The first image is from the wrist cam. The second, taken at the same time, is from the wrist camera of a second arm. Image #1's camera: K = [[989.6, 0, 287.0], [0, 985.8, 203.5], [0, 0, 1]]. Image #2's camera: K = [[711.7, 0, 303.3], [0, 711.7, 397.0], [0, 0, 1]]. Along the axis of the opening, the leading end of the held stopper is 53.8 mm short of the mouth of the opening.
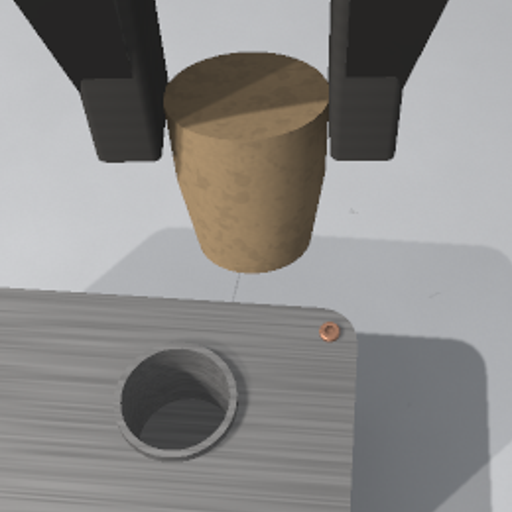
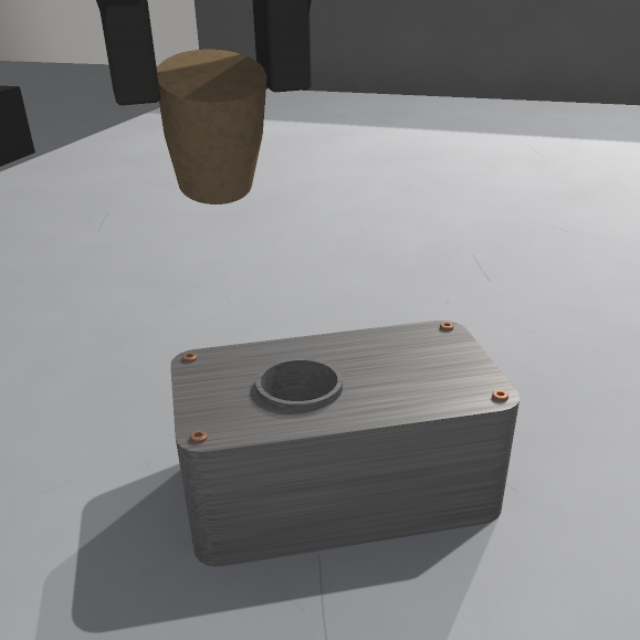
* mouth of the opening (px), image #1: (175, 397)
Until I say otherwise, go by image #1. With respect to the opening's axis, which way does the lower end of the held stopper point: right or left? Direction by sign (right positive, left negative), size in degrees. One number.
-2.4
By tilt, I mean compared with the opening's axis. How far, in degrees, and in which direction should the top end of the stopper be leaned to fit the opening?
2.4° to the left
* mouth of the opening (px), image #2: (299, 379)
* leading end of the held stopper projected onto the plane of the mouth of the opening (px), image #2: (236, 392)
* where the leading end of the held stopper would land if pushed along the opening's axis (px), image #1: (266, 392)
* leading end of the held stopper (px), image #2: (215, 182)
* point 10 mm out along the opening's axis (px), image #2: (297, 346)
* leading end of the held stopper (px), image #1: (255, 236)
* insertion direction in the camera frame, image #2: [0.03, 0.83, 0.55]
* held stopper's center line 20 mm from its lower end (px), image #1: (247, 116)
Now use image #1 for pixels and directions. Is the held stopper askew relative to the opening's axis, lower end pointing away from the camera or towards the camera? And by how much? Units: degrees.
towards, 17.0°
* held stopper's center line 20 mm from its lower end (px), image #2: (212, 92)
